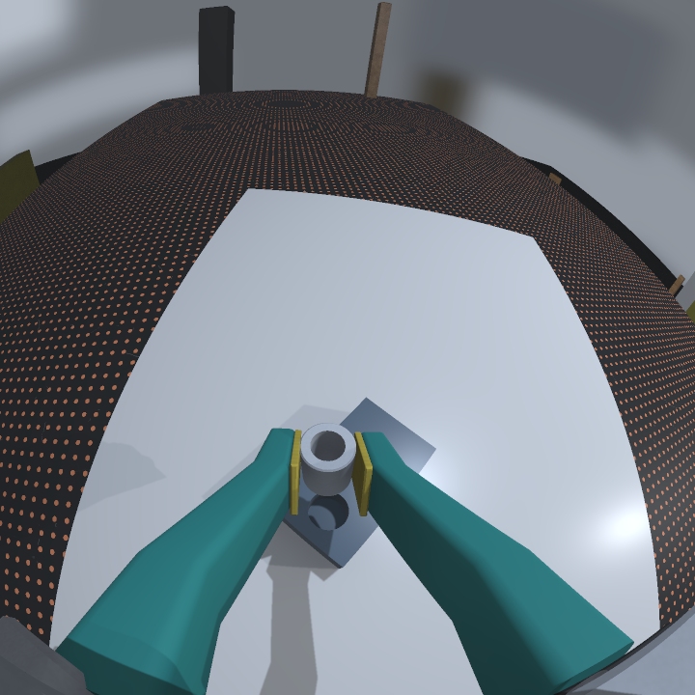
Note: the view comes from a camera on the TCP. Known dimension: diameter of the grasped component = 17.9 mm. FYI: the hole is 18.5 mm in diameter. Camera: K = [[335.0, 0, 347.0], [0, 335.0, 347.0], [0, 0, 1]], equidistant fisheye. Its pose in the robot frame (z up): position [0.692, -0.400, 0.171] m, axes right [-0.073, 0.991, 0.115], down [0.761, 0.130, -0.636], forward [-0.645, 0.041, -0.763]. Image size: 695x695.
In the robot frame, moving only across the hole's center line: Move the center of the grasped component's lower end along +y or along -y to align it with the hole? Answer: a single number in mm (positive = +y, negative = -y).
3
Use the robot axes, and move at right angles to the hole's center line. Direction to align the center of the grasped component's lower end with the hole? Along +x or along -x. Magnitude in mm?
7 mm +x
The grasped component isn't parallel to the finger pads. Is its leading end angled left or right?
right
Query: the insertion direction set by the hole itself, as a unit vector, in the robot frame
[0.00, 0.00, -1.00]
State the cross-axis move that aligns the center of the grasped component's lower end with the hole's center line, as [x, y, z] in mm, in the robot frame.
[6.8, 3.3, 0.0]
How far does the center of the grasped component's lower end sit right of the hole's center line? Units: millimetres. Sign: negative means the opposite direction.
-3
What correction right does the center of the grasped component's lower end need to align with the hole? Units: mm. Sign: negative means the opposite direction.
3
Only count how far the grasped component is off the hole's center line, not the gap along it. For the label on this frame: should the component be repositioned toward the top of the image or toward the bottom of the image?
Bottom
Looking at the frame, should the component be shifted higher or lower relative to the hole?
Lower
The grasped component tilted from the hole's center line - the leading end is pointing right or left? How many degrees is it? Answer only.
3° right
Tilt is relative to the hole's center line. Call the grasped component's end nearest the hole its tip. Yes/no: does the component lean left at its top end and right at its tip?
yes
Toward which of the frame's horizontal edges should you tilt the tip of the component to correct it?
Toward the top edge
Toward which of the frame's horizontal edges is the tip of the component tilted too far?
Toward the bottom edge
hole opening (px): (328, 510)
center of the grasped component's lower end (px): (327, 473)
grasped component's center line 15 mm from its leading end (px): (327, 455)
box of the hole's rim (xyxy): [307, 491, 348, 530]
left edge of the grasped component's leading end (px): (302, 472)
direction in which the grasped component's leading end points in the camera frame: [-0.06, 0.71, 0.70]
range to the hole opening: 15.5 cm
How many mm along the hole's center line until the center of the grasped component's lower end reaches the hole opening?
Unclear from nearly end-on: roughly 30 to 47 mm. A look from the side would help.
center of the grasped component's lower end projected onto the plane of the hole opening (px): (322, 495)
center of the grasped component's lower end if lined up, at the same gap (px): (334, 492)
